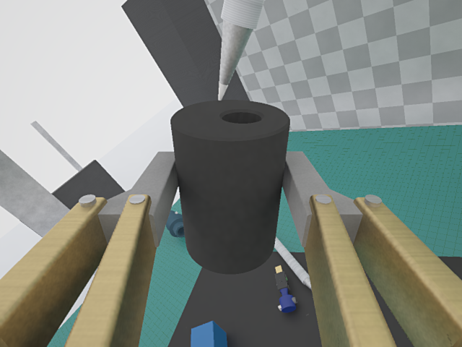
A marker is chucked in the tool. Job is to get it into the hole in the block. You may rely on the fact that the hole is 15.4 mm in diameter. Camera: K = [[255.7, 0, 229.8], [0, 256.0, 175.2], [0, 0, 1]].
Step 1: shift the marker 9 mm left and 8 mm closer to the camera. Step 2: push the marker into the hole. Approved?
Not yet. That move goes the wrong way. Tilt the marker's tail end 14.8° left and 7.2° farther from the camera, pivoting on its leading end. Shift the marker 9 mm right and 8 mm closer to the camera. Then guide it straight in.
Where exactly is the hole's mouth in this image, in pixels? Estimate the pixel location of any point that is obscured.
[241, 115]
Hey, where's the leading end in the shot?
[219, 99]
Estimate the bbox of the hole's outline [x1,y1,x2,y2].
[222, 109, 261, 122]
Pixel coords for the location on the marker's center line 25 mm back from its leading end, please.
[236, 32]
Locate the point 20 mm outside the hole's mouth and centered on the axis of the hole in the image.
[243, 59]
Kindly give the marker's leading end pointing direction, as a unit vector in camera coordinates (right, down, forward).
[-0.26, 0.75, 0.60]
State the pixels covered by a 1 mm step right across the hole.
2.6
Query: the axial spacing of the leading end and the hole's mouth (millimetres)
4 mm
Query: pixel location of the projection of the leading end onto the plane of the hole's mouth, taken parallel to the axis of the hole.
[219, 109]
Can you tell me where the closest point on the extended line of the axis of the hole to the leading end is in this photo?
[242, 105]
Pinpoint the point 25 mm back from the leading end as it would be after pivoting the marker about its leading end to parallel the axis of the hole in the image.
[218, 28]
